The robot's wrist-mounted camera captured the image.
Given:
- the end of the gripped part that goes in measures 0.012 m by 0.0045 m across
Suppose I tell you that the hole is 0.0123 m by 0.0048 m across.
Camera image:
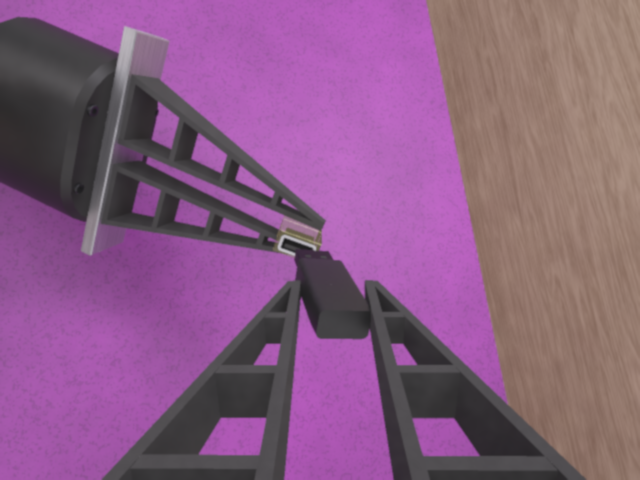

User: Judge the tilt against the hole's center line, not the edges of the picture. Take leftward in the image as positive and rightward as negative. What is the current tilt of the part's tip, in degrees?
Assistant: 13°
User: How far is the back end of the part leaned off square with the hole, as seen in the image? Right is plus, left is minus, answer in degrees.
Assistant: 13°
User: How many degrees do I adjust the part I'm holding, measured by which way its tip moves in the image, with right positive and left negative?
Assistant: 13°
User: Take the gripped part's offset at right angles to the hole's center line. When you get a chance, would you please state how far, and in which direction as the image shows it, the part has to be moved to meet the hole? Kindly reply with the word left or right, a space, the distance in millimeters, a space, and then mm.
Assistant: left 5.6 mm
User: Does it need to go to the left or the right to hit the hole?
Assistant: left
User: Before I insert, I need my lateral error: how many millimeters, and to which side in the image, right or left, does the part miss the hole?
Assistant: 5.6 mm, right
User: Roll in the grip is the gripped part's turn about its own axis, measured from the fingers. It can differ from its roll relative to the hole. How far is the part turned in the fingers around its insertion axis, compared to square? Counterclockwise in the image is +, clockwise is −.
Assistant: -10°
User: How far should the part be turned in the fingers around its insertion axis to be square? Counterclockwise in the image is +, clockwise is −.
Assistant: 10°
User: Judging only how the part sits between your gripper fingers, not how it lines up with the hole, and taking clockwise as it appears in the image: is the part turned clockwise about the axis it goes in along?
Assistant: Yes
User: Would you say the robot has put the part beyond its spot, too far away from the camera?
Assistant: No
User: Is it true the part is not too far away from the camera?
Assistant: Yes
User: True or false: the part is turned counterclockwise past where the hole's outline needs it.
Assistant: True
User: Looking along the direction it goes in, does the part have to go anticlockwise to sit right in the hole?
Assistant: No
